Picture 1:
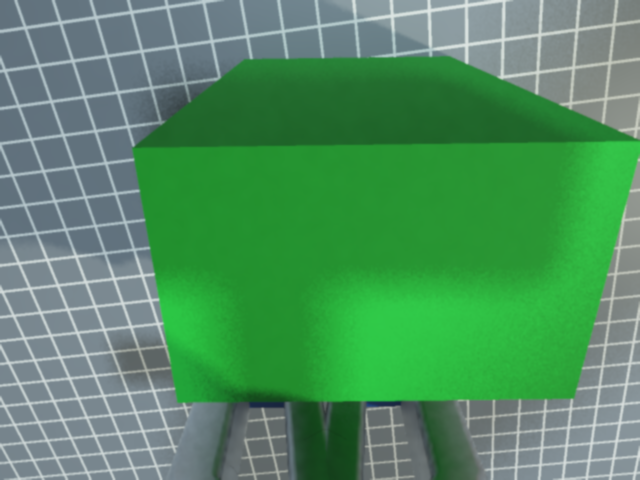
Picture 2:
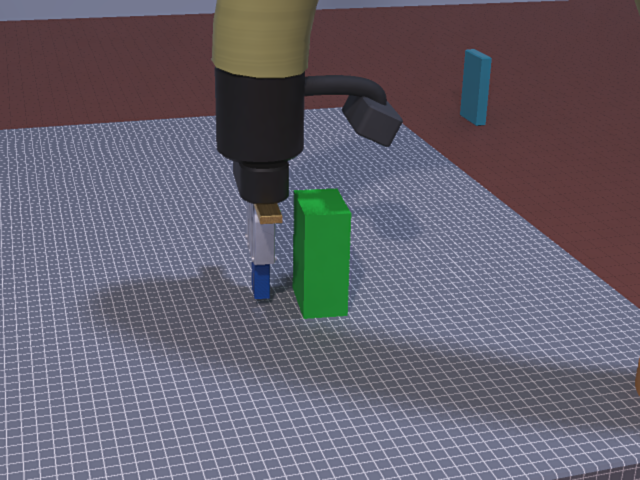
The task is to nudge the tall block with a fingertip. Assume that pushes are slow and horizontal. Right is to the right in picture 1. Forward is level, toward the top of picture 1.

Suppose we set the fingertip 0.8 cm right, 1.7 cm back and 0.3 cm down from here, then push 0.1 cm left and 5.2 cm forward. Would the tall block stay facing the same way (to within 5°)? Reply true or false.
true
